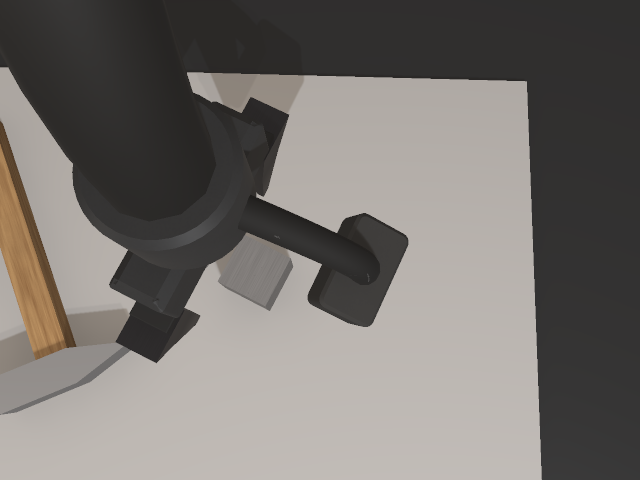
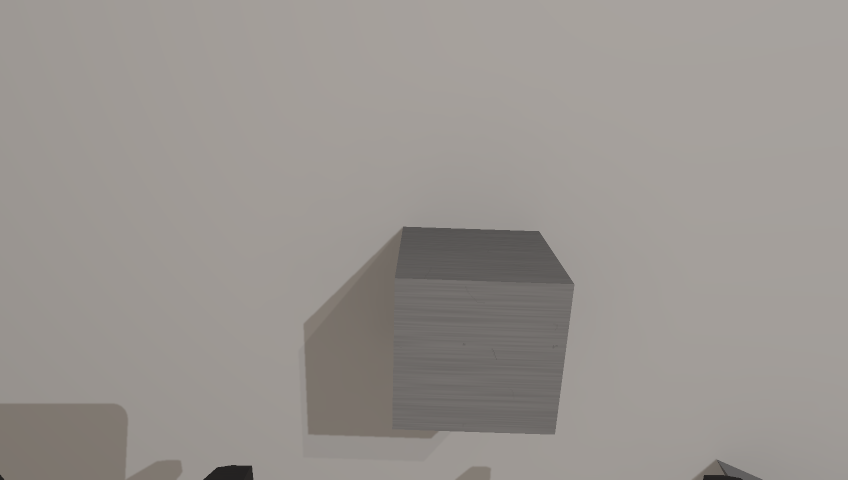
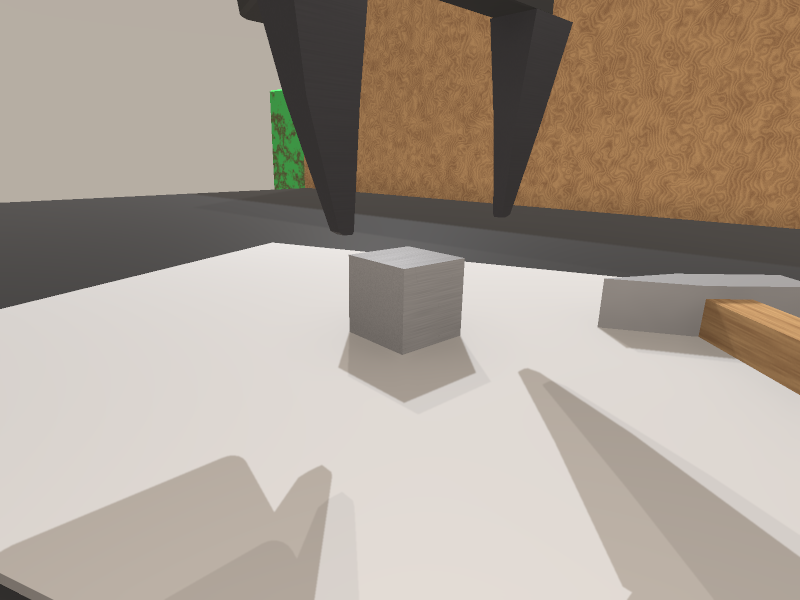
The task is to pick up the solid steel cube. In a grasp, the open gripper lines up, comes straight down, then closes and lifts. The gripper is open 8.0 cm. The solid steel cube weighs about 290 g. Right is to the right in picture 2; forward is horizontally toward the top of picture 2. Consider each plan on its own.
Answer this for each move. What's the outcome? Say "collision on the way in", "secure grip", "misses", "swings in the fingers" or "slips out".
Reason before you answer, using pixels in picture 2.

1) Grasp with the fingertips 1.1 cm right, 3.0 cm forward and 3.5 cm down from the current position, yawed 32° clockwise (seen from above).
Open fingertips: [363, 155] and [654, 343]
Their height above the table: 1.3 cm
Way in: clear.
The fingers overlap it by 2.0 cm from their tips.
They meet a corner or a slope.
That's too steep for friction to hold.
Answer: slips out

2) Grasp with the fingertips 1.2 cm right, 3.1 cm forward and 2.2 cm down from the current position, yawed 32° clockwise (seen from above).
Open fingertips: [363, 163] and [685, 370]
Their height above the table: 2.6 cm
Way in: clear.
The fingers overlap it by 0.8 cm from their tips.
They meet a corner or a slope.
That's too steep for friction to hold.
Answer: slips out

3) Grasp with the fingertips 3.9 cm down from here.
Open fingertips: [302, 359] and [625, 366]
Their height above the table: 0.9 cm
Way in: clear.
The fingers overlap it by 2.4 cm from their tips.
Width at the pads: 3.2 cm
Once gripped, the pads press on it head-on.
Weight: about 290 g
Center of mass: [472, 321], 1.6 cm horizontally from the middle of where it's gripped
The pads can hold that.
Answer: secure grip
